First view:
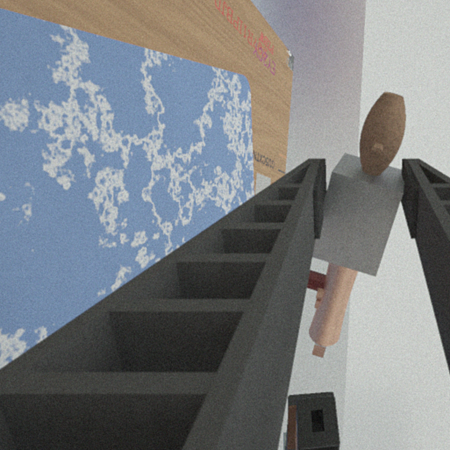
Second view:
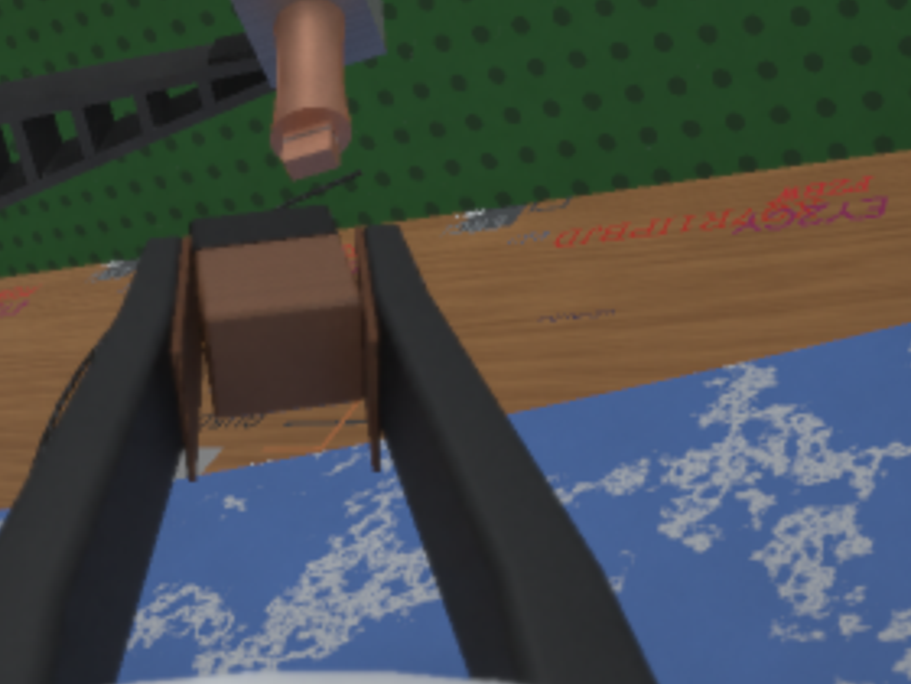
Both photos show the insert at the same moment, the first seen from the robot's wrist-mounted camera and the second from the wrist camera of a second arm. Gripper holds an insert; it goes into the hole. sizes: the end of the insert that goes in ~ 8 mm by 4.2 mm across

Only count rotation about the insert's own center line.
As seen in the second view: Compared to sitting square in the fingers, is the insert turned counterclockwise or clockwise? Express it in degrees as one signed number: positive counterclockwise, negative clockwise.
+8

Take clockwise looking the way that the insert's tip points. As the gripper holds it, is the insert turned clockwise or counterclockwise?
clockwise

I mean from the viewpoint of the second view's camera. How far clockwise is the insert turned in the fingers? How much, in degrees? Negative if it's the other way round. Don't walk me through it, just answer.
-8

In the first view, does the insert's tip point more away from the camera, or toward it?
away
